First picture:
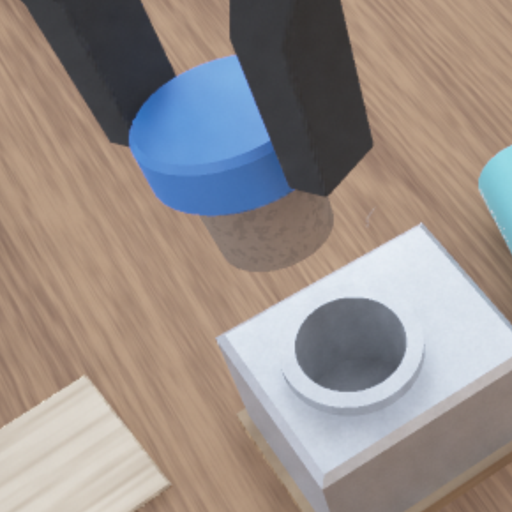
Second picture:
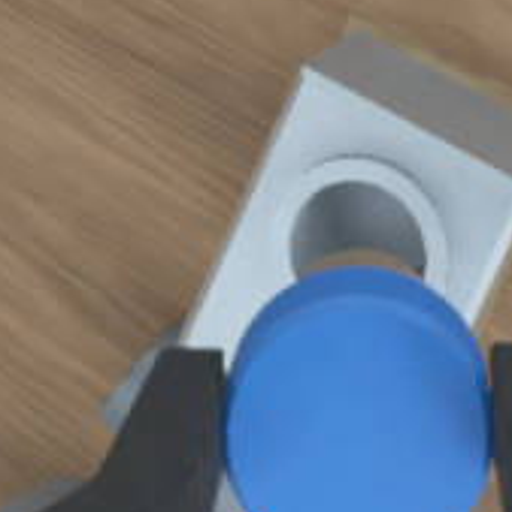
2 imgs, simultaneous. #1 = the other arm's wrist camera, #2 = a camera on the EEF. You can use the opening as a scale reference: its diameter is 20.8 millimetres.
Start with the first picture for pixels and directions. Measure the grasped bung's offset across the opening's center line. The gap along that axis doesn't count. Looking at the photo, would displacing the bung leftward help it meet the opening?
No
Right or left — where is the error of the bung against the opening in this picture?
Left
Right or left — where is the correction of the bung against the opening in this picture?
Right
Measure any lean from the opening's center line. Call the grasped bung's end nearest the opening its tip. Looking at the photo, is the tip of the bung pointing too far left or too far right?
It's pointing too far right.
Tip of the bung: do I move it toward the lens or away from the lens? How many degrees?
Away from the lens, 13°
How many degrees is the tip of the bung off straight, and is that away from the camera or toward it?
13°, toward the camera
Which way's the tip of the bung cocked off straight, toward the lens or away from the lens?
Toward
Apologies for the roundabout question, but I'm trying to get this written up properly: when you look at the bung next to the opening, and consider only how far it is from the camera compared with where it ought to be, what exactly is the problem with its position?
It's too far from the camera
